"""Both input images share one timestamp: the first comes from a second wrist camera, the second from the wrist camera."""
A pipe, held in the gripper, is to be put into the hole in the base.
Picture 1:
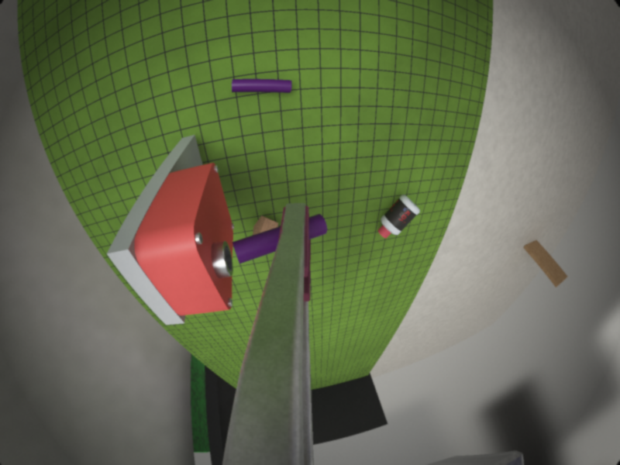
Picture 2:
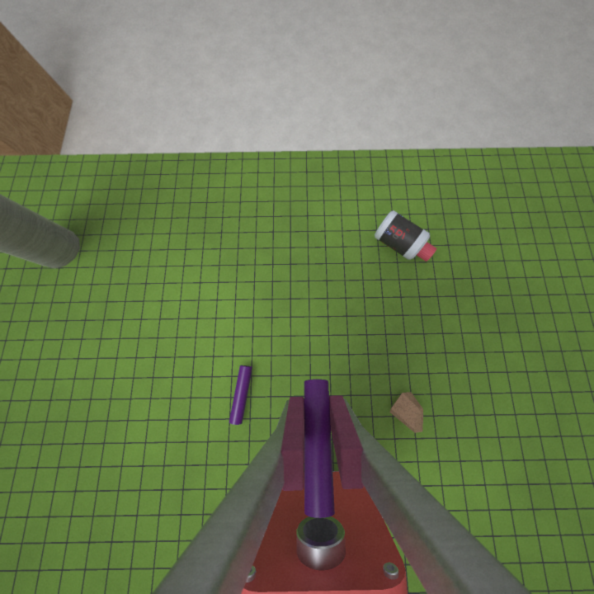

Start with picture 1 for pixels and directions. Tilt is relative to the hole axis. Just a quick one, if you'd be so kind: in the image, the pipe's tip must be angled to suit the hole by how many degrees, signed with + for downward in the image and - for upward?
-9°
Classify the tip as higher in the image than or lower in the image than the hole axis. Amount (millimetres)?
Higher, 2 mm
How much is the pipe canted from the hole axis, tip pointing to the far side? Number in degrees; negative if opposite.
-10
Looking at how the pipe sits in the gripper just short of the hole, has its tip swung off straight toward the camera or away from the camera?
Its tip has swung 10° toward the camera.
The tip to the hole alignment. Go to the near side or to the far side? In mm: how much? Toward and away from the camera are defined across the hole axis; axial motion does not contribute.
Near side, 2 mm
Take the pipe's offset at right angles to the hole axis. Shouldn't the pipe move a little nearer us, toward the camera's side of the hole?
Yes
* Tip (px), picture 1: [235, 253]
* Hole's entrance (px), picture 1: [228, 258]
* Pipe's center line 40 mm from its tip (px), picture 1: [310, 228]
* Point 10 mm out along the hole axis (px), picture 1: [248, 255]
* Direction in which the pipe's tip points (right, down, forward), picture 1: [-0.90, 0.31, -0.30]
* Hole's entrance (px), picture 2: [320, 529]
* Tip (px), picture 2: [319, 512]
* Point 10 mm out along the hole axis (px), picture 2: [319, 497]
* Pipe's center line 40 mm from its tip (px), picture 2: [316, 397]
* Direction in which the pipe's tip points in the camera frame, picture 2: [0.01, 0.90, -0.44]
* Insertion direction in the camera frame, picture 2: [0.02, 0.98, -0.22]
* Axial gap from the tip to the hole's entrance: 4 mm
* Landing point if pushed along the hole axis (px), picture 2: [319, 523]
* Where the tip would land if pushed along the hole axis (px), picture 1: [228, 254]
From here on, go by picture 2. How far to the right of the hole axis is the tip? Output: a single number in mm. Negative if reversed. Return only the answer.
0
